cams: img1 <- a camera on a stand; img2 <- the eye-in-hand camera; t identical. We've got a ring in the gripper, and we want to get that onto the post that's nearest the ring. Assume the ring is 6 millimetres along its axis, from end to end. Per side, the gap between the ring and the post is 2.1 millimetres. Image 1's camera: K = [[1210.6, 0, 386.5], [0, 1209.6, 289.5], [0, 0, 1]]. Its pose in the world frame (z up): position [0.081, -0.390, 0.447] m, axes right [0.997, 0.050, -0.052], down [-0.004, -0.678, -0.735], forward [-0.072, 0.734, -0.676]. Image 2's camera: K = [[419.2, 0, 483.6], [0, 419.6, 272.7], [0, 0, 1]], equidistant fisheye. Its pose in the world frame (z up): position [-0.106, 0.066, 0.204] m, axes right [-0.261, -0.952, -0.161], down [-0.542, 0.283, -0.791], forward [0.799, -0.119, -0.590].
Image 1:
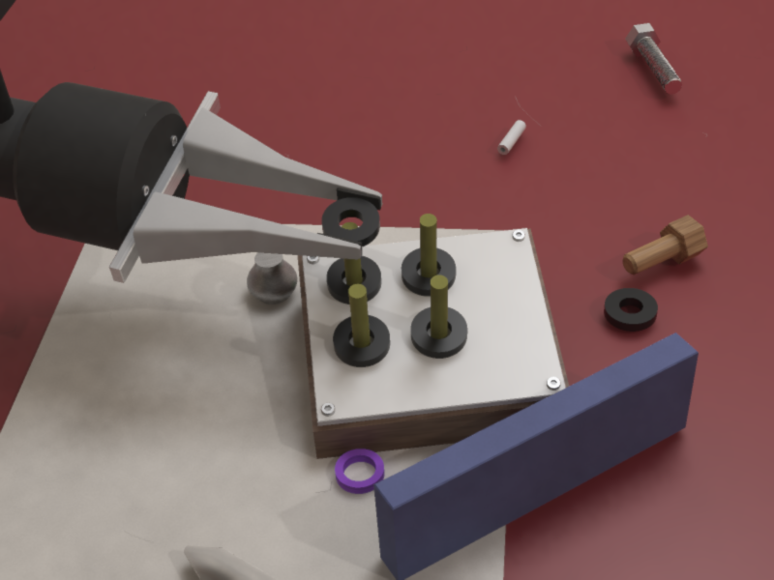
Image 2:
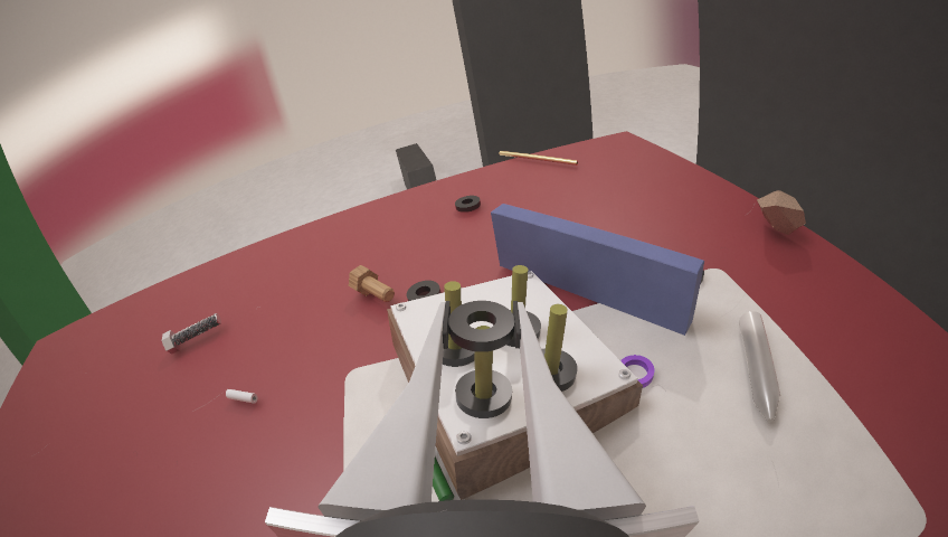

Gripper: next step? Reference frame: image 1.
It's lined up and straight, so slide it straight on.
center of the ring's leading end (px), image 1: (351, 227)
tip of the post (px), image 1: (349, 228)
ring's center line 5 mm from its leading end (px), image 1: (350, 220)
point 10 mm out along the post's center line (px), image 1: (348, 214)
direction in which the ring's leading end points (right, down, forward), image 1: [0.03, 0.60, 0.80]
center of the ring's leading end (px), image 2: (481, 330)
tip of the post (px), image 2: (483, 331)
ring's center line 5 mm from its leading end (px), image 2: (481, 321)
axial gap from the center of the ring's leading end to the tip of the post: 0.2 mm
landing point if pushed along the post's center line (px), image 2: (481, 330)
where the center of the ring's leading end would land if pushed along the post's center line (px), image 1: (351, 227)
